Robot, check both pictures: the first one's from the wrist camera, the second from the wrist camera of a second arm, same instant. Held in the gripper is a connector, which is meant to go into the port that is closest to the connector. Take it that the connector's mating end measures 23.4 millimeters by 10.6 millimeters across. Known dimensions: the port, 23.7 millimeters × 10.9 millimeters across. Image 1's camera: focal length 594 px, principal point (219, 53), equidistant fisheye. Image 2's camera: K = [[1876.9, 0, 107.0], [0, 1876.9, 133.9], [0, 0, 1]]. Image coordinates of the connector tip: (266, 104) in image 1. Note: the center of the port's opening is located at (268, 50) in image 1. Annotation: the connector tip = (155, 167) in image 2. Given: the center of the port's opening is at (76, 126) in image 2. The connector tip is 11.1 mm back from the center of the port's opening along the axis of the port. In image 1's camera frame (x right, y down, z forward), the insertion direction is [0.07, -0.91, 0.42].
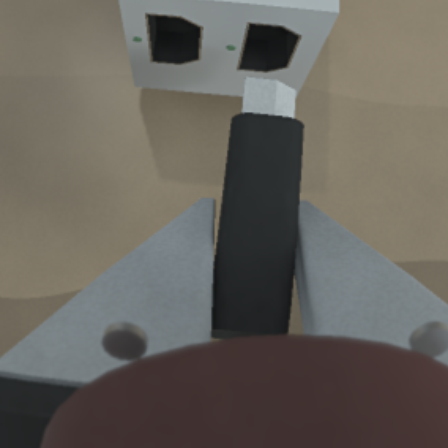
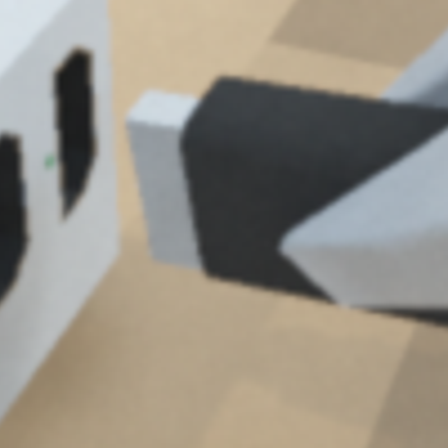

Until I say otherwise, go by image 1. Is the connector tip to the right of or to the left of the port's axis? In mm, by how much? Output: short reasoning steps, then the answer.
Tip at (266, 104), port at (268, 50)
Gap along the axis ≈ 11.1 mm
Pushed straight in, it lands at (268, 58)
Its miss has a component of 0.7 px to the right
Scale that way ≈ 4.47 px/mm
Offset = 0.7 / 4.47 = 0.2 mm
Answer: Right, 0.2 mm

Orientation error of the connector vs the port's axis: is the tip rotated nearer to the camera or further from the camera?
Further

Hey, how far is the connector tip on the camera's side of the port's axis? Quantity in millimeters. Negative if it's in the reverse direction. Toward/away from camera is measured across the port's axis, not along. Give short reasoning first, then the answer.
Image 1: tip at (266, 104), port at (268, 50)
Image 2: tip at (155, 167), port at (76, 126)
Let g be the gap along the axis, d the offset away from image 1's camera, and s the offset to the right in image 1
s ≈ 0.2 mm
In image 1 it looks 11.8 mm out along the axis: 0.9 g + 0.43 d = 11.8
In image 2 it looks 2.8 mm across the axis (down is positive): 0.7 d - 0.71 s = 2.8
Solving: g = 11.1 mm, d = 4.2 mm
Answer: -4.2

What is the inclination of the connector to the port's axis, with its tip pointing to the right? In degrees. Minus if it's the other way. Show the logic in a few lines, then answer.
Tip at (266, 104)
30 mm back along its center line: (254, 238)
If it were straight, that would be at (260, 241)
The difference has a component of 5.8 px to the left
At about 4.96 px/mm, that's 5.8 / 4.96 = 1.2 mm
Its rear end leans asin(1.2 / 30) = 2° that way, so its tip points to the right
Answer: 2
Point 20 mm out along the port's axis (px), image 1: (264, 137)
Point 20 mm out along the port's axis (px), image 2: (216, 160)
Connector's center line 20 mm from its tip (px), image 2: (295, 192)
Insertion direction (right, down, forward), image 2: [-0.91, -0.22, 0.36]
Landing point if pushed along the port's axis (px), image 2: (79, 148)

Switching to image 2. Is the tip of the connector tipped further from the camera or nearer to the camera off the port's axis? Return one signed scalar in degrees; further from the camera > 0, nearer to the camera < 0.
6

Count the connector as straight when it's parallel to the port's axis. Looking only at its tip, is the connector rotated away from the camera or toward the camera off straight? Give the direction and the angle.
Away from the camera, 6°
